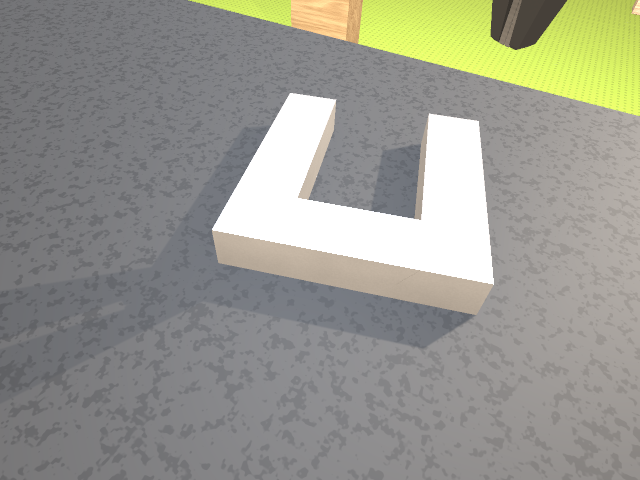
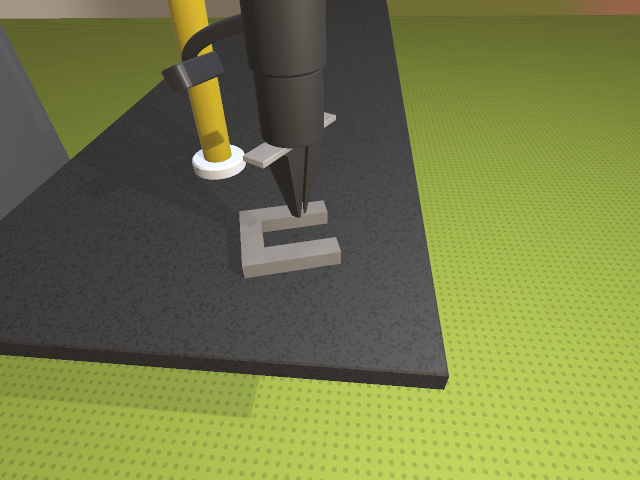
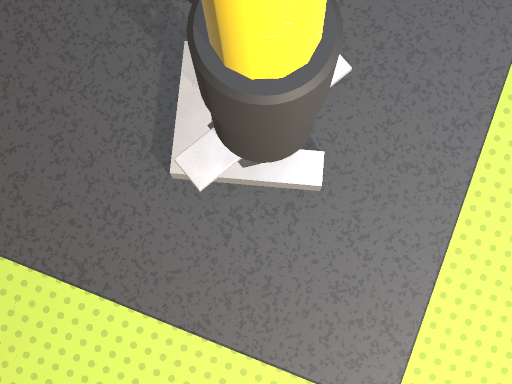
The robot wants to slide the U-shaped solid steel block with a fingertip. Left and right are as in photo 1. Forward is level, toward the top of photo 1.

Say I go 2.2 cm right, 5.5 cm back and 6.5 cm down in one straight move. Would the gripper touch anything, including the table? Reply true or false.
false
